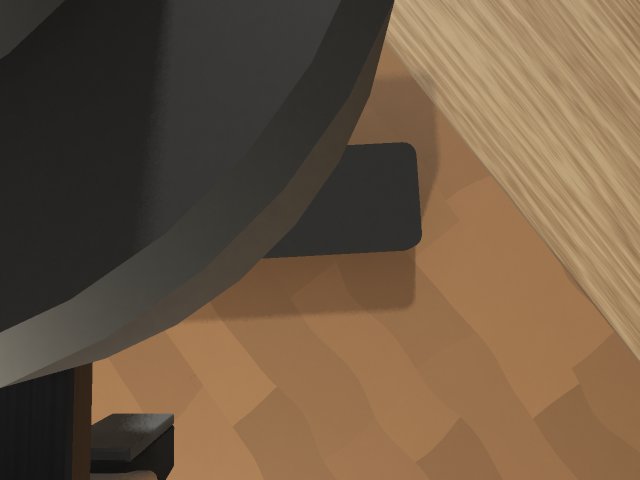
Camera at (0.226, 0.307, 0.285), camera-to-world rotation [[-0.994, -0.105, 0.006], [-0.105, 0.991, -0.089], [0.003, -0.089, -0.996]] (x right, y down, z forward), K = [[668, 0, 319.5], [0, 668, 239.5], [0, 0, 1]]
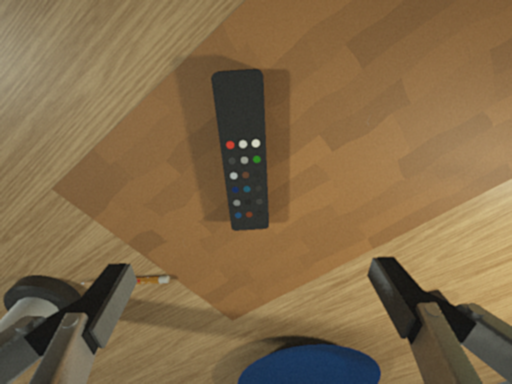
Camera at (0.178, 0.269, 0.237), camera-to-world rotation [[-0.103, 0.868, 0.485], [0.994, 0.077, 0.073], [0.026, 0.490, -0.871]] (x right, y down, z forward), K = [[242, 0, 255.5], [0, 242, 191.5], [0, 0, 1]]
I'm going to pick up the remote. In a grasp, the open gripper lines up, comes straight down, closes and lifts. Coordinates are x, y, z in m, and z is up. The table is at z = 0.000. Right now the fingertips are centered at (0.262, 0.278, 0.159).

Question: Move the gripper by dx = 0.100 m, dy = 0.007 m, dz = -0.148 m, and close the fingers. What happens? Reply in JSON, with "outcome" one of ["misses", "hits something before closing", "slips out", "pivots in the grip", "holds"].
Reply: {"outcome": "misses"}

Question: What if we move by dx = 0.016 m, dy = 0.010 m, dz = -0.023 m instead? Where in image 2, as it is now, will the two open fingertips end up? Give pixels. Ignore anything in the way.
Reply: (174, 260) and (359, 255)

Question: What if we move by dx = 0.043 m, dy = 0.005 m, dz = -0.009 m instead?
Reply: (160, 314) and (345, 308)

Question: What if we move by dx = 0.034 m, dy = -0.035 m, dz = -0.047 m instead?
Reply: (116, 251) and (273, 247)
